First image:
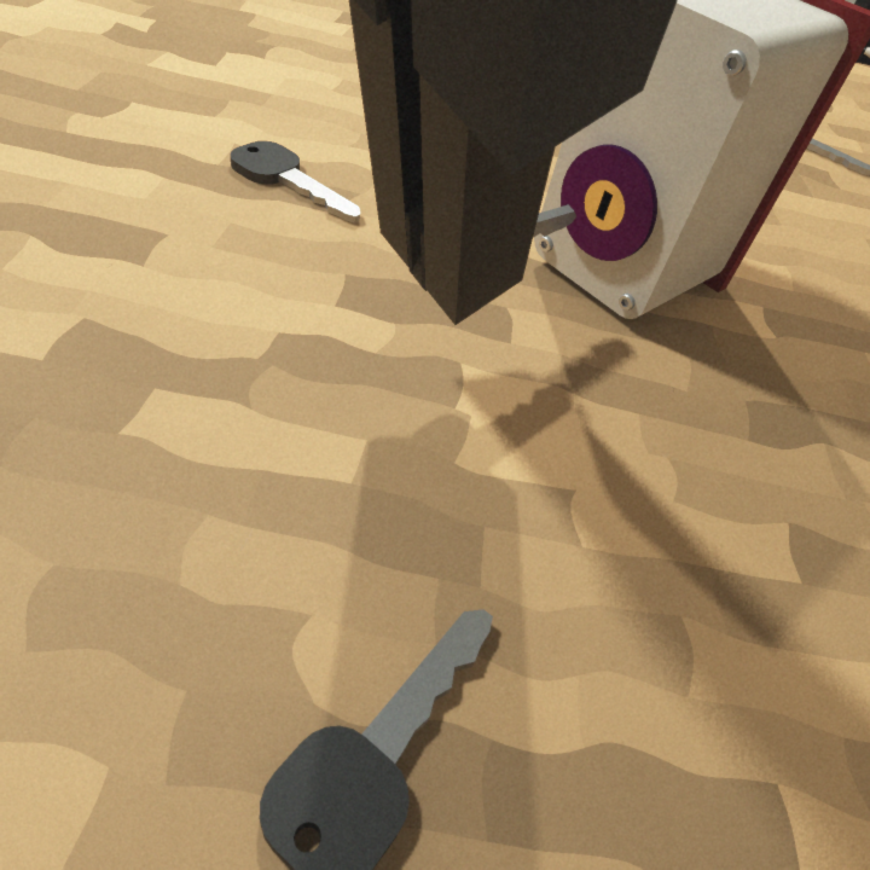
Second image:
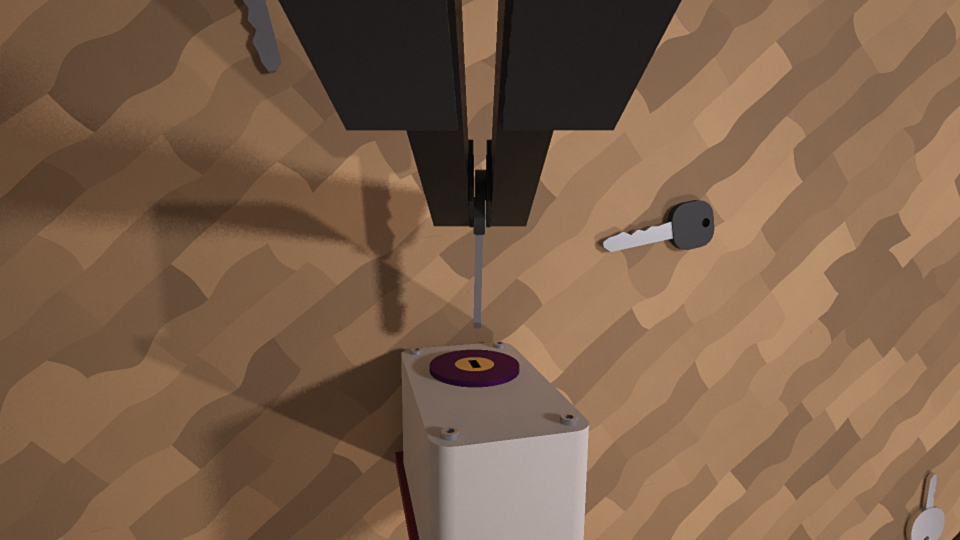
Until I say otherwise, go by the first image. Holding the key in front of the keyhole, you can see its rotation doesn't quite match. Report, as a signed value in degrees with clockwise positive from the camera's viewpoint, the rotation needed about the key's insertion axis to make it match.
-15 degrees
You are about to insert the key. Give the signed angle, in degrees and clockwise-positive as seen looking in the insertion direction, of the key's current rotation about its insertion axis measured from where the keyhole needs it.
+15°
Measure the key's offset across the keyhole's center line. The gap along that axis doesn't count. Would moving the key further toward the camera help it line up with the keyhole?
Yes
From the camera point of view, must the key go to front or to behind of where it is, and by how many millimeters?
To front, 1 mm
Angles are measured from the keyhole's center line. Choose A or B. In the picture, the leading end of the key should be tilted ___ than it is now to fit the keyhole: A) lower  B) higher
B
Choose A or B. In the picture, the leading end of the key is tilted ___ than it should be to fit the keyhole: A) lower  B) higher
A
